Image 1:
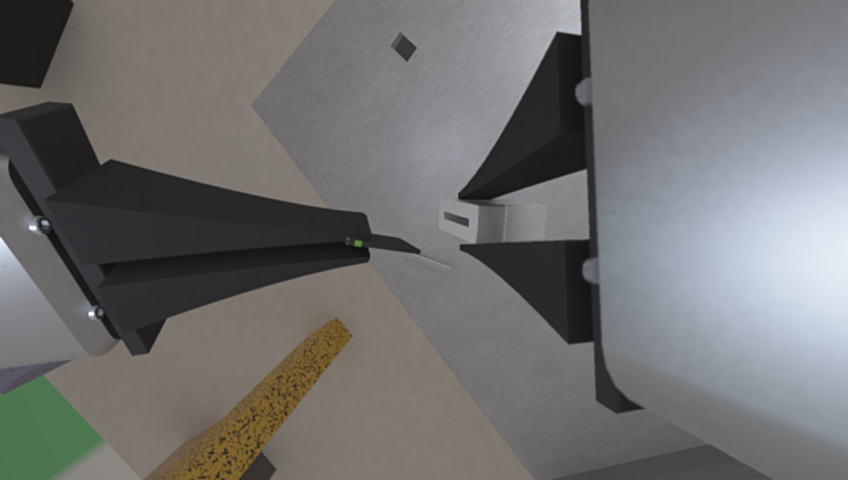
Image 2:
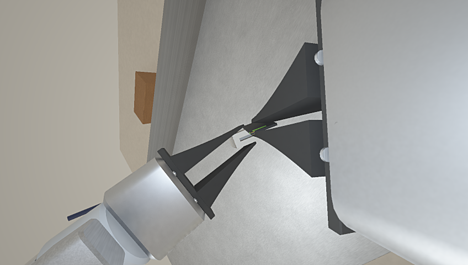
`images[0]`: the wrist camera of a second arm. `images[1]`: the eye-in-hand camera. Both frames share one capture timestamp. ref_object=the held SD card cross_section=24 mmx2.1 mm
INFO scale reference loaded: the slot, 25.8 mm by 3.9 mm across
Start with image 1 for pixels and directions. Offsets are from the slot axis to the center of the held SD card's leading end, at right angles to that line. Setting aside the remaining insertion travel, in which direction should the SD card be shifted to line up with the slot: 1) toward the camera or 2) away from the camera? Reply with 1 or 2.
1
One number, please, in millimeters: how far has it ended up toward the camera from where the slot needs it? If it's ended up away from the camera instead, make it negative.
-5.0 mm
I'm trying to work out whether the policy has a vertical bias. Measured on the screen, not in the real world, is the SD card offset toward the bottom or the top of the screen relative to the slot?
Bottom
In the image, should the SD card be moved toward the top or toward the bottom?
Top
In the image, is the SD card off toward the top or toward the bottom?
Bottom
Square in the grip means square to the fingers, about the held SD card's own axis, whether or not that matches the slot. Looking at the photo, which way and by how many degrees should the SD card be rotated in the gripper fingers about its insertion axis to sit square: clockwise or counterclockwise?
clockwise, 20.2°
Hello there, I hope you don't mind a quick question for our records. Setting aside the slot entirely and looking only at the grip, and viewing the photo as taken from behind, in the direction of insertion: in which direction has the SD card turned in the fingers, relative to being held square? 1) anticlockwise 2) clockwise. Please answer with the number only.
1
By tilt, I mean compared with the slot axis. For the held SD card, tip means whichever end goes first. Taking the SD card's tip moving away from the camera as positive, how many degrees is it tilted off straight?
8.4°
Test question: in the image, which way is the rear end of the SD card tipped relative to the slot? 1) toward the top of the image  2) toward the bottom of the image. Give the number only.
1
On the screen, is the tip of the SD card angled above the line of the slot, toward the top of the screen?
No
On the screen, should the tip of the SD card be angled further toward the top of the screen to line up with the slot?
Yes
